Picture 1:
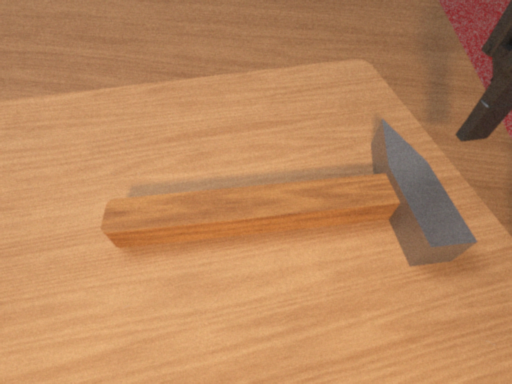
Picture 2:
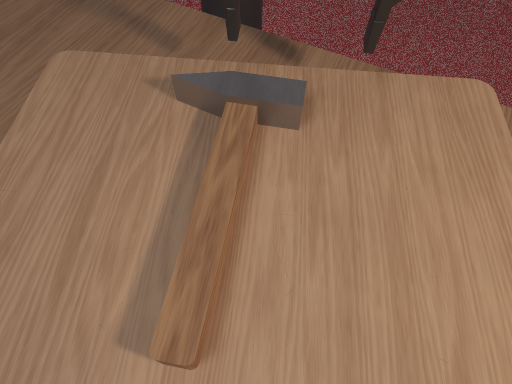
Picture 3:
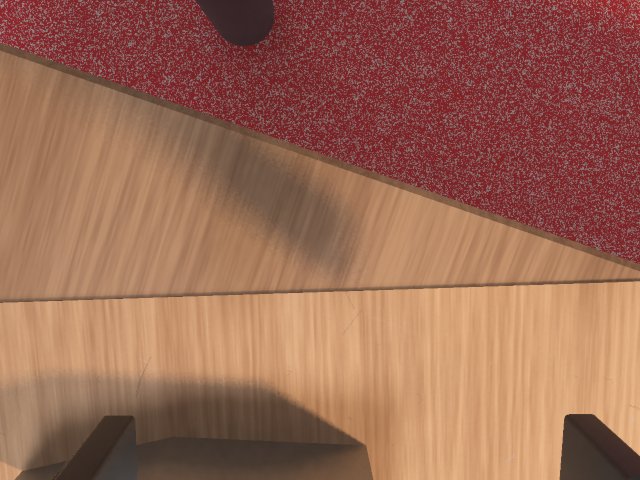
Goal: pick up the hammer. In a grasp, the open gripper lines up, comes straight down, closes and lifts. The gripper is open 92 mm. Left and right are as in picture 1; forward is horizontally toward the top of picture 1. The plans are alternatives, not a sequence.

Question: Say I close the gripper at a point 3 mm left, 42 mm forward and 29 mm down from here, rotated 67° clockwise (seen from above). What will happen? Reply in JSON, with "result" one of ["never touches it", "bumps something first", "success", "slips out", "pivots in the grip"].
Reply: {"result": "bumps something first"}

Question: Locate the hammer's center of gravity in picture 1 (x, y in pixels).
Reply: [394, 197]

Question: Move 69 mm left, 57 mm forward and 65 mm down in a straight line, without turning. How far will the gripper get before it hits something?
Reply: About 31 mm
